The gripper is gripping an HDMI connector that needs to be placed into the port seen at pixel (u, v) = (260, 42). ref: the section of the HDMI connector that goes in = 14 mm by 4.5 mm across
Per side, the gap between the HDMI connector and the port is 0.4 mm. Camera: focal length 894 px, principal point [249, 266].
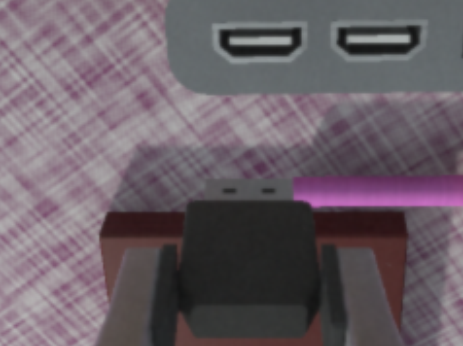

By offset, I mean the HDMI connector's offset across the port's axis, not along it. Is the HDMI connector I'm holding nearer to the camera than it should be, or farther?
It's farther than it should be.
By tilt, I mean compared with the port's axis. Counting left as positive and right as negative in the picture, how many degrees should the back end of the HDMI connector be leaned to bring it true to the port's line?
3°
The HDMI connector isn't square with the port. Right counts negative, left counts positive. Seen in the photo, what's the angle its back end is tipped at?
-3°
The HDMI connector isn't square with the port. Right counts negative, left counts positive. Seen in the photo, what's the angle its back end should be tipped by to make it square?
3°
